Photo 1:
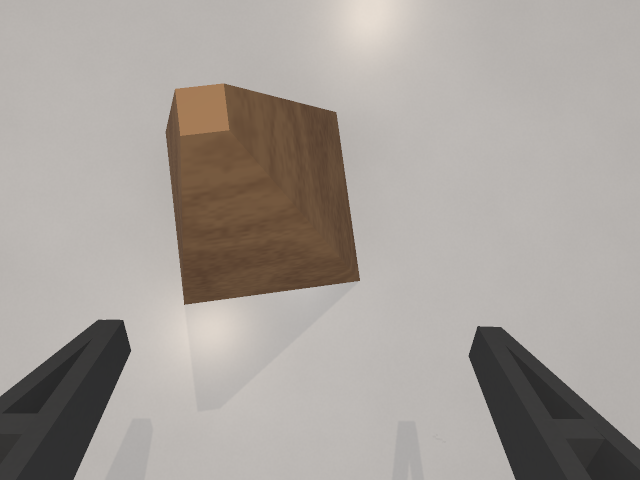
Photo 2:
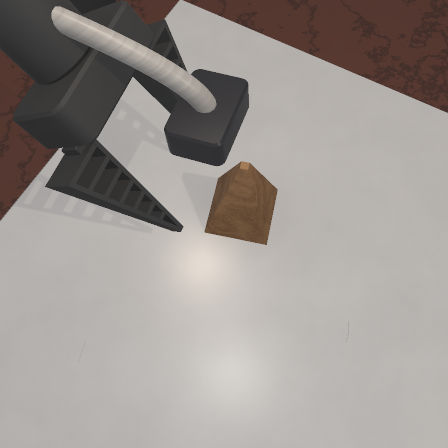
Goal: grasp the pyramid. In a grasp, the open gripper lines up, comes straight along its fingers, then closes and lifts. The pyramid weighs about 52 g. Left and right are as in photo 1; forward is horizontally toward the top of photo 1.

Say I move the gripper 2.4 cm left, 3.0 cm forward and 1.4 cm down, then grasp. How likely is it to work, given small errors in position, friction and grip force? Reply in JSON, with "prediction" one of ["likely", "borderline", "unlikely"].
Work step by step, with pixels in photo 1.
Open fingertips: (53, 201) and (350, 209)
Their height above the table: 2.8 cm
Way in: clear.
The fingers overlap it by 2.2 cm from their tips.
Width at the pads: 3.8 cm
Once gripped, the pads press on it about 20° from head-on.
Weight: about 52 g
Center of mass: (253, 192)
The pads can hold that.
Answer: {"prediction": "likely"}

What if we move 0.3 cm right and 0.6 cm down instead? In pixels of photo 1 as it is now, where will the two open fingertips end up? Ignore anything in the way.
(150, 331) and (473, 337)
